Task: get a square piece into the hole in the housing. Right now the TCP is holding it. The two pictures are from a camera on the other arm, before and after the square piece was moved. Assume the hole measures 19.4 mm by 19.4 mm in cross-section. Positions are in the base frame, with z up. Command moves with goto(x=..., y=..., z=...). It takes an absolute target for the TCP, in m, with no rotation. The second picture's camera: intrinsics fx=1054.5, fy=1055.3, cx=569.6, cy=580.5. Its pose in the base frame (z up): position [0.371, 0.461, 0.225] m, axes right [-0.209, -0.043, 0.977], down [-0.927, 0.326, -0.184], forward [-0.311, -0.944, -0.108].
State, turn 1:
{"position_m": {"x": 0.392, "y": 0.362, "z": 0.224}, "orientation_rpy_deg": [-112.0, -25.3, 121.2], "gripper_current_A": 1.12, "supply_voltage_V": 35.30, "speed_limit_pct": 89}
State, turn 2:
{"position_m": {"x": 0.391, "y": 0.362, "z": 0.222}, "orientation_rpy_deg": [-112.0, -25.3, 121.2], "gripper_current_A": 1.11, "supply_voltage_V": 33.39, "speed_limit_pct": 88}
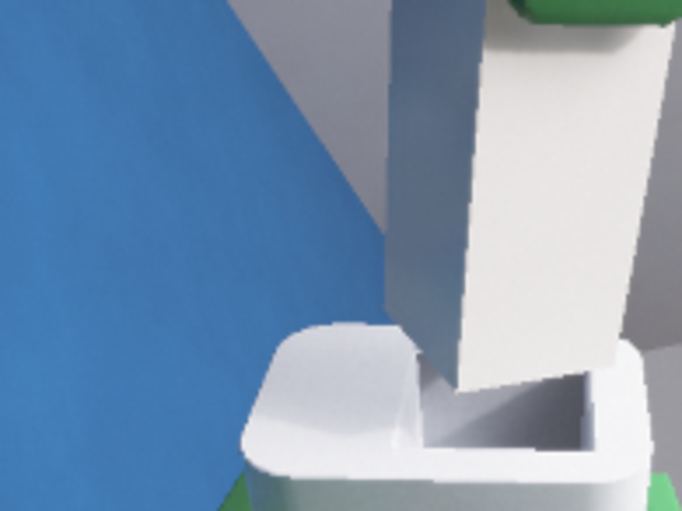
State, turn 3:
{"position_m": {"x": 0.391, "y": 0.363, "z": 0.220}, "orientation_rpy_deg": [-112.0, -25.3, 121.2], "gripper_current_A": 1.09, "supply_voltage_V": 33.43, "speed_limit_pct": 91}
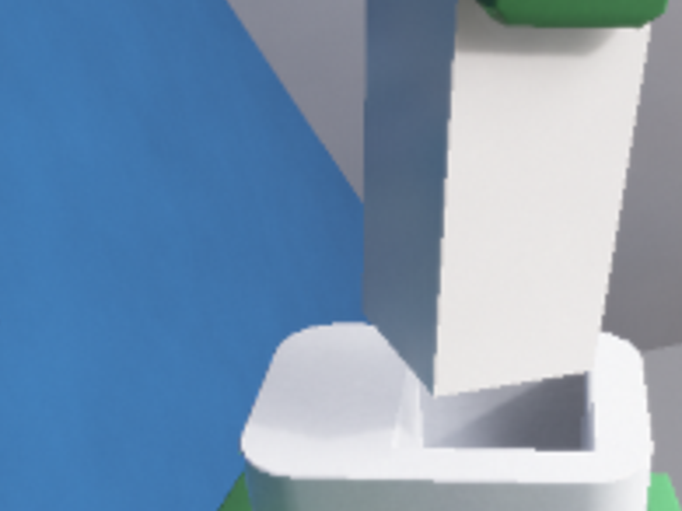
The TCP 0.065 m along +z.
goto(x=0.391, y=0.363, z=0.285)

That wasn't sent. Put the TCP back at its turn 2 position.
goto(x=0.391, y=0.362, z=0.222)

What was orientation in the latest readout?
[-112.0, -25.3, 121.2]
